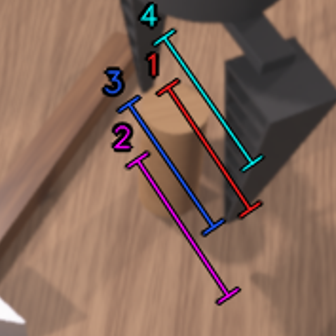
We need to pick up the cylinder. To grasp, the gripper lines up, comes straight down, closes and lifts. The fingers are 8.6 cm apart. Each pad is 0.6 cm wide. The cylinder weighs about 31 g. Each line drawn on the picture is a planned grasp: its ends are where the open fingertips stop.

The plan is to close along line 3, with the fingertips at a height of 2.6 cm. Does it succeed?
Yes
